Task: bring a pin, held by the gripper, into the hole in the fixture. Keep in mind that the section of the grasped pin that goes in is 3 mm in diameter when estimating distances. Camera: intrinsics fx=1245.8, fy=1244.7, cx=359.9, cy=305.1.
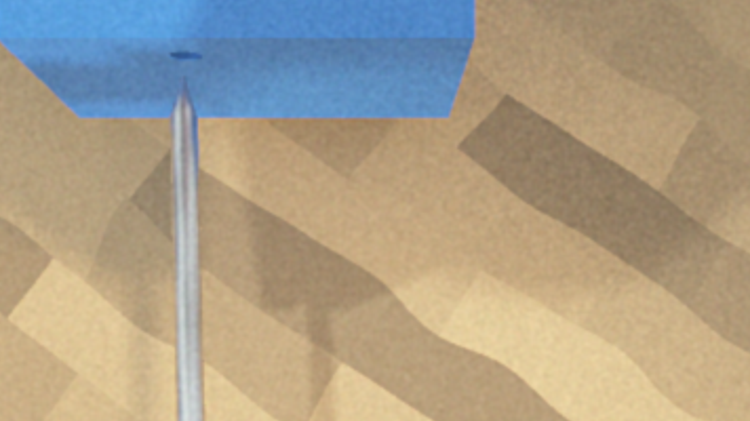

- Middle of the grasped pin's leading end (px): (183, 76)
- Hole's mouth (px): (185, 56)
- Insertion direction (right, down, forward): [0.00, -1.00, 0.07]
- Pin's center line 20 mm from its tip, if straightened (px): (181, 262)
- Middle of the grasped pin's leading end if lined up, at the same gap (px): (184, 78)
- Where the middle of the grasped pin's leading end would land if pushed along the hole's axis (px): (183, 54)
